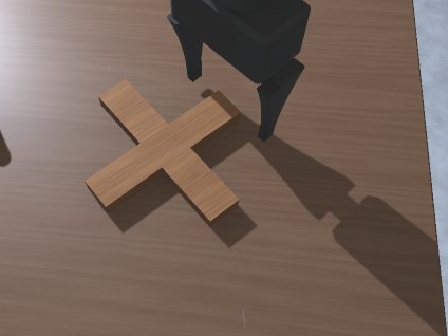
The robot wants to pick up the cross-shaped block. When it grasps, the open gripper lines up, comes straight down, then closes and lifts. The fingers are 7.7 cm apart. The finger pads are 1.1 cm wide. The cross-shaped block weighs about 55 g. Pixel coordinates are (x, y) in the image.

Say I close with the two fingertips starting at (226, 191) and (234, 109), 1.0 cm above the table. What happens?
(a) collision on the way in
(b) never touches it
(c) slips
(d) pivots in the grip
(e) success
a
